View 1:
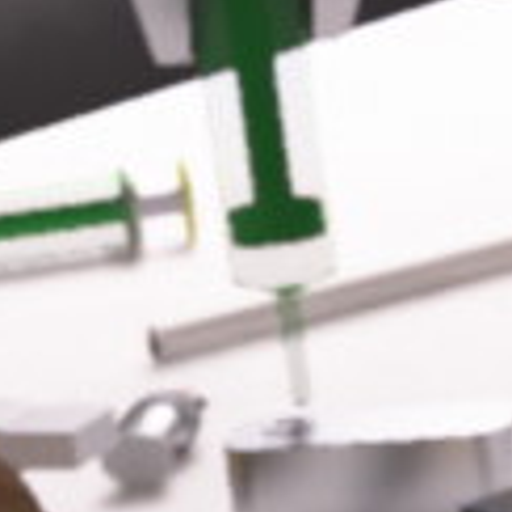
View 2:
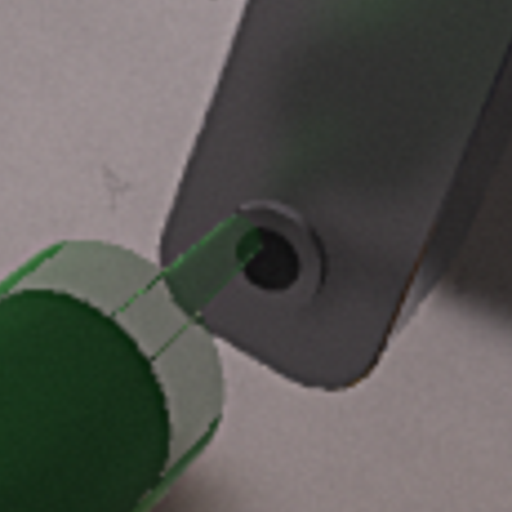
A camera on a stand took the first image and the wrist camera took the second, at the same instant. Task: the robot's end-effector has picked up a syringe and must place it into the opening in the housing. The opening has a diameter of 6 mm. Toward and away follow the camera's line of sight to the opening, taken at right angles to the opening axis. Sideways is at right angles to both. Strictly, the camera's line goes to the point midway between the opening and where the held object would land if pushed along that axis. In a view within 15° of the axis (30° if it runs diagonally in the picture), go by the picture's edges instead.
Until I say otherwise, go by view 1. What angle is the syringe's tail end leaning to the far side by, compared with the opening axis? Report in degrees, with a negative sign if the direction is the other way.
1

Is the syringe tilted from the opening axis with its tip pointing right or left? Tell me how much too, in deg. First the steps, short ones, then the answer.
Tip at (302,403)
50 mm back along its center line: (263,123)
If it were straight, that would be at (266,124)
The difference has a component of 2.7 px left
At about 5.78 px/mm, that's 2.7 / 5.78 = 0.5 mm
Its tail end leans asin(0.5 / 50) = 1° that way, so its tip points right
Answer: Right, 1 degree

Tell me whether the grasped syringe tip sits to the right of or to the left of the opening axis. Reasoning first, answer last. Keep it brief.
Tip at (302,403), opening at (288,421)
Gap along the axis ≈ 2.5 mm
Pushed straight in, it lands at (304,417)
Its miss has a component of 16.3 px right
Scale that way ≈ 5.65 px/mm
Offset = 16.3 / 5.65 = 2.9 mm
Answer: Right

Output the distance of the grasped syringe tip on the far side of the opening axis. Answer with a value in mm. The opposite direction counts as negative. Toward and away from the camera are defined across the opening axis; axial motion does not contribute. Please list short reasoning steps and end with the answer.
View 1: tip at (302,403), opening at (288,421)
View 2: tip at (241,236), opening at (268,260)
Let g be the gap along the axis, d the offset away from view 1's camera, and s the offset to the right in view 1
s ≈ 2.9 mm
In view 1 it looks 2.8 mm out along the axis: 0.97 g + 0.24 d = 2.8
In view 2 it looks -3.0 mm across the axis (right is positive): -0.84 d - 0.54 s = -3.0
Solving: g = 2.5 mm, d = 1.7 mm
Answer: 1.7
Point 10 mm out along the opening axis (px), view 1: (281,366)
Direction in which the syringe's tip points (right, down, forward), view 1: [0.11, 0.96, 0.25]
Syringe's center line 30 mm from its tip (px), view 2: (63,402)
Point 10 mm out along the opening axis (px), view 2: (220,309)
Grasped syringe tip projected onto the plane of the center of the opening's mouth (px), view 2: (252,224)

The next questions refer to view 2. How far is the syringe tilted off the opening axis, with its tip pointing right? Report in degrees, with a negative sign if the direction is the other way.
1

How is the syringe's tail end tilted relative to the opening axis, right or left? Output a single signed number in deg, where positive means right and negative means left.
-1
